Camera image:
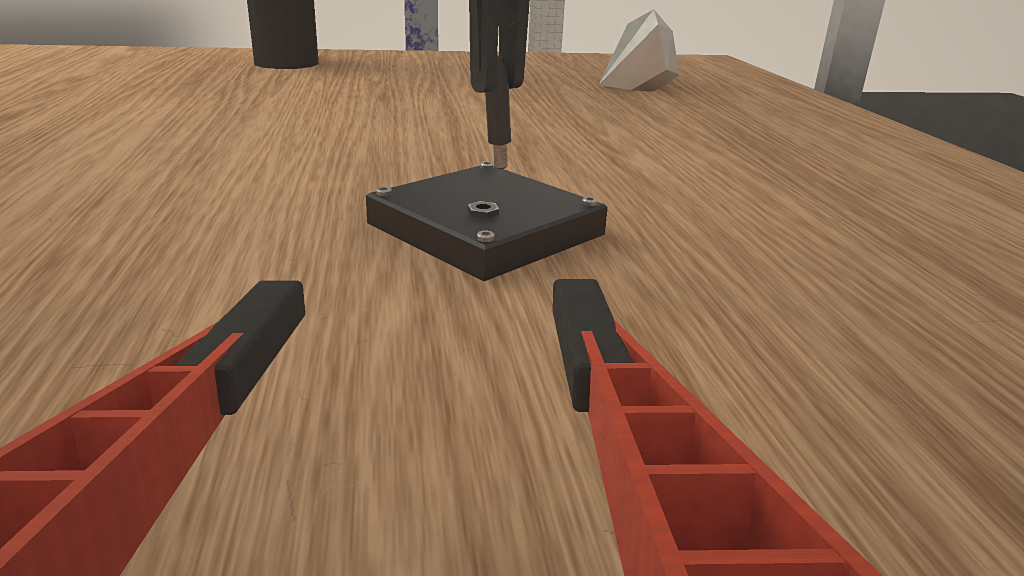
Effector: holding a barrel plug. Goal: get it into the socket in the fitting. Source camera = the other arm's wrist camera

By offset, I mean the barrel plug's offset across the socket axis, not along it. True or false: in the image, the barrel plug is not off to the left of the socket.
True
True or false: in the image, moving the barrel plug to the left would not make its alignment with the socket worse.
True
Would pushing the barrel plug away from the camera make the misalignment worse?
Yes
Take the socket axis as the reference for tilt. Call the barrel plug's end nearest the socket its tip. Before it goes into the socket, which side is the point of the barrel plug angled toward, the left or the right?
It's angled toward the right.
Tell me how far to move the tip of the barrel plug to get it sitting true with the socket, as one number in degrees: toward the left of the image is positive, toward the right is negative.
5°
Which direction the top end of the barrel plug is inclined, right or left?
It is inclined to the left.
